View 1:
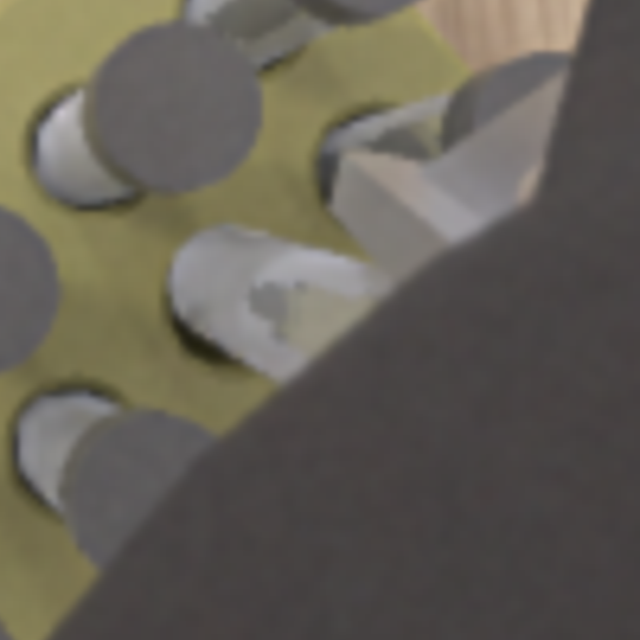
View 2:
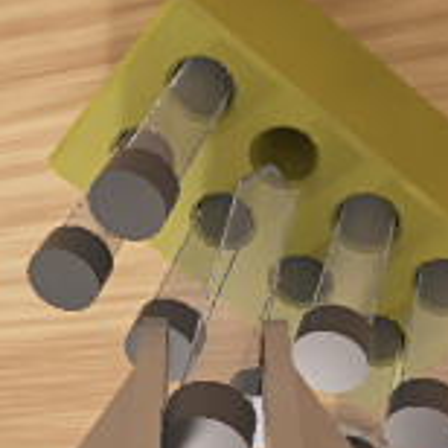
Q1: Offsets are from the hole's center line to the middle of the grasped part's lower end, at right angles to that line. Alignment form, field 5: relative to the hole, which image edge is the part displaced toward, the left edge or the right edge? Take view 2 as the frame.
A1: Left edge

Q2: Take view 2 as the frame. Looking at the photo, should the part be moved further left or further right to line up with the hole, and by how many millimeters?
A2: Further right, 1.6 mm

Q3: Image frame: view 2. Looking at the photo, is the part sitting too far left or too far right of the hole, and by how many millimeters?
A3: Too far left, 1.6 mm

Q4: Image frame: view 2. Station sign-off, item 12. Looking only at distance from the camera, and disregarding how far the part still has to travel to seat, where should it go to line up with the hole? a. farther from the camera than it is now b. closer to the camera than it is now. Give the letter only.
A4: b

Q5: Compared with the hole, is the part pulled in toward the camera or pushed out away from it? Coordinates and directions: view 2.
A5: Pushed out

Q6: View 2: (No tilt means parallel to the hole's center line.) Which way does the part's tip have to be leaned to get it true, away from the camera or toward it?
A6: Toward

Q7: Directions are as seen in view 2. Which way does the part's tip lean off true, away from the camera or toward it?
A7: Away

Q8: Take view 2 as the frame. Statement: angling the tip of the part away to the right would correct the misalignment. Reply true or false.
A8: true

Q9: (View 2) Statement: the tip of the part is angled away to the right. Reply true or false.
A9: false

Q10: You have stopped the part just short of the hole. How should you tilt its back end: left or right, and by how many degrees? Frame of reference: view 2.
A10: Left, 5°
